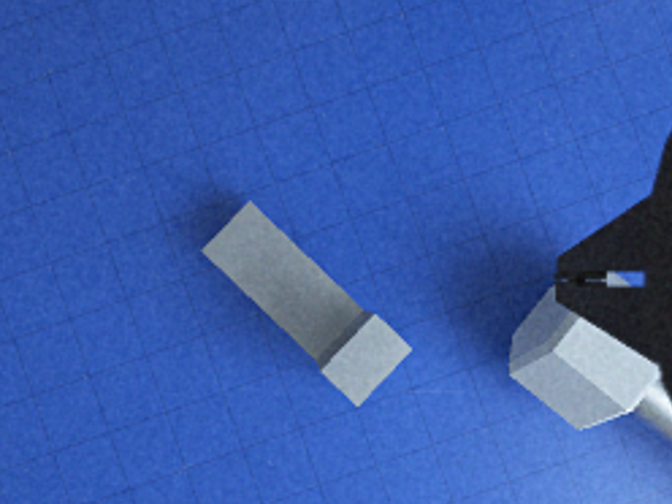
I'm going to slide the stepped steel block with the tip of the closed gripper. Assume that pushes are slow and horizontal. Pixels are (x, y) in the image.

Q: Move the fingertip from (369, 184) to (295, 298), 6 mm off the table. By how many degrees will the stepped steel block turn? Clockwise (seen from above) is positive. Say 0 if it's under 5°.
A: -31

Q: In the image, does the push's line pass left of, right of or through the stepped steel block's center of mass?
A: Left of it

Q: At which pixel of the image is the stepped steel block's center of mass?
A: (319, 315)
